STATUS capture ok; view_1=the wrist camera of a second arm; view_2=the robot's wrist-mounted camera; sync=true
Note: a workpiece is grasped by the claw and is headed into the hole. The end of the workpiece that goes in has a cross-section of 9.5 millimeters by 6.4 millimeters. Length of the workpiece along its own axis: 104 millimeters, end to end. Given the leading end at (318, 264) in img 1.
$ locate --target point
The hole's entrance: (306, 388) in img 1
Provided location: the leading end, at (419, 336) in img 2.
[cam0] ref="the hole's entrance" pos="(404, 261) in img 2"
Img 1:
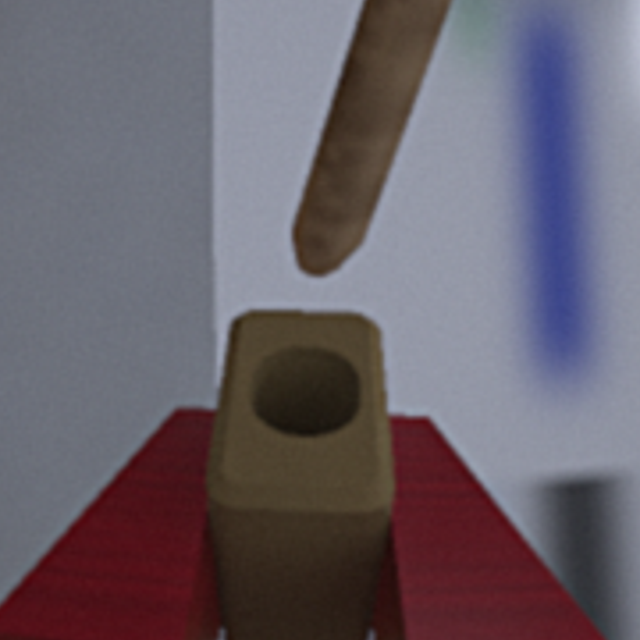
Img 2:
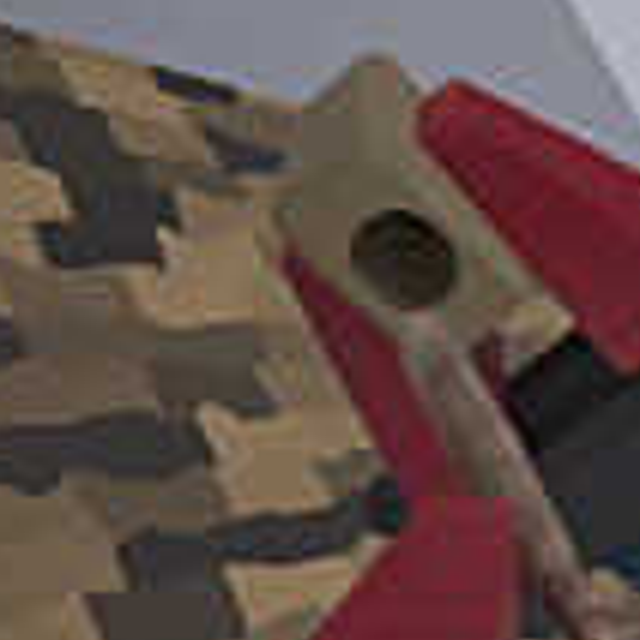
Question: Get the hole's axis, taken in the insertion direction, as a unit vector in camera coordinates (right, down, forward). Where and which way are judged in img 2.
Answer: [-0.17, -0.45, 0.88]

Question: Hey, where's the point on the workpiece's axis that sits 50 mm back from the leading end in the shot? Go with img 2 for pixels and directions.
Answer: (520, 515)

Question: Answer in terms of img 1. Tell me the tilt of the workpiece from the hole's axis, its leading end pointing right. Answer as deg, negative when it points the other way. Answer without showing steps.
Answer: -13

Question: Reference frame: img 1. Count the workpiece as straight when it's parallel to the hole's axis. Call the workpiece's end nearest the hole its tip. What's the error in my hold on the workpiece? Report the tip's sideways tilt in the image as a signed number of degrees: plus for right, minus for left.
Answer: -13°

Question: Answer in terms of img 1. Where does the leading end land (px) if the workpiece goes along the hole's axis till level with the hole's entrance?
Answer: (312, 398)

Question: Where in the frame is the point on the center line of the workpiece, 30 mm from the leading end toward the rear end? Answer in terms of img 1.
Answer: (405, 10)

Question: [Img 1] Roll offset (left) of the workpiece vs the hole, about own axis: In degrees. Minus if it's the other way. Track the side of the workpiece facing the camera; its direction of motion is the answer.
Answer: 39

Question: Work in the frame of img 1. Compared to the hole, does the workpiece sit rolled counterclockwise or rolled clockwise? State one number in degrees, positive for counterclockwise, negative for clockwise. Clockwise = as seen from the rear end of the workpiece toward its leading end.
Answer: -39

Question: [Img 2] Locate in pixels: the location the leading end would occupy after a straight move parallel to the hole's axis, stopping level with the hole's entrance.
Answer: (417, 265)

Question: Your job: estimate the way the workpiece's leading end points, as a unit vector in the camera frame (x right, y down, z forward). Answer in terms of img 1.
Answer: [-0.28, 0.80, 0.52]

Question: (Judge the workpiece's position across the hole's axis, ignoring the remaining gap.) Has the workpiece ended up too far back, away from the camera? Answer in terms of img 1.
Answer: No

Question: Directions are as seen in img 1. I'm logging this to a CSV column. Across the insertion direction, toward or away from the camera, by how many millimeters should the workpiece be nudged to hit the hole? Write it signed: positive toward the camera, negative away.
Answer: -1.7

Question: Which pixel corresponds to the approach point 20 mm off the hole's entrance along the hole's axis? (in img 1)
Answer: (311, 257)
